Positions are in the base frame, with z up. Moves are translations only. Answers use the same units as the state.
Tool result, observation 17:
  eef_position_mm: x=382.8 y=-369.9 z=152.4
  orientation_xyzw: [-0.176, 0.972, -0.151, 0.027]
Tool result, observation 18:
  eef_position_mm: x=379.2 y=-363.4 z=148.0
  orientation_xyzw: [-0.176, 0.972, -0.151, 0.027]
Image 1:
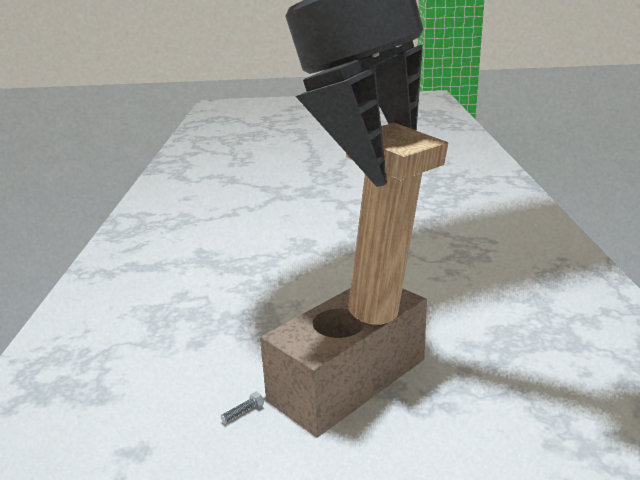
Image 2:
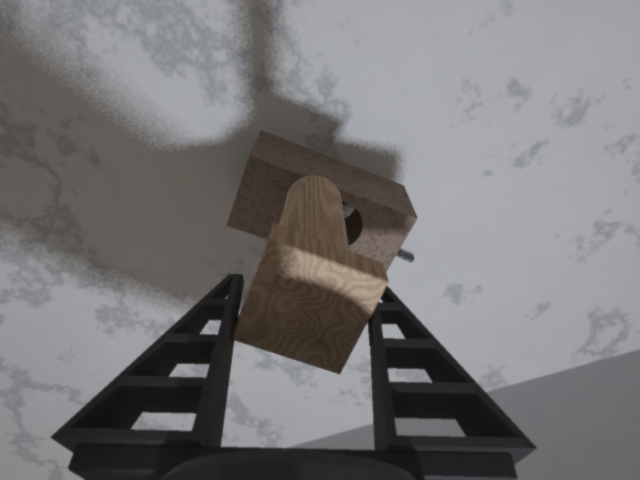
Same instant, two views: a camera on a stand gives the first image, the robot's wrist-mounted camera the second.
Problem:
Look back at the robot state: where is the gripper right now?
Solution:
x=379.2 y=-363.4 z=148.0
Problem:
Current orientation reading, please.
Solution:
[-0.176, 0.972, -0.151, 0.027]
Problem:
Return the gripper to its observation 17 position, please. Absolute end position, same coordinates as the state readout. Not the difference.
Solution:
x=382.8 y=-369.9 z=152.4
